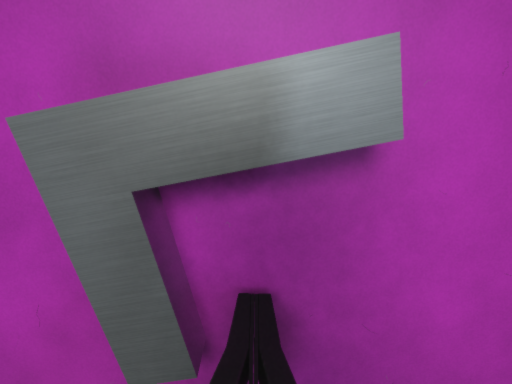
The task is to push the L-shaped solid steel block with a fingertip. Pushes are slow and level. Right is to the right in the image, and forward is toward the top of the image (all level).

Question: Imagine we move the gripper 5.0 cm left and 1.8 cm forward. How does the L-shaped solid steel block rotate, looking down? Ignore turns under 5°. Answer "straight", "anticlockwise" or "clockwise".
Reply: clockwise

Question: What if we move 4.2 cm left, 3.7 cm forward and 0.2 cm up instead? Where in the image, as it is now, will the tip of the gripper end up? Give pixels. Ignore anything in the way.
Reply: (129, 221)
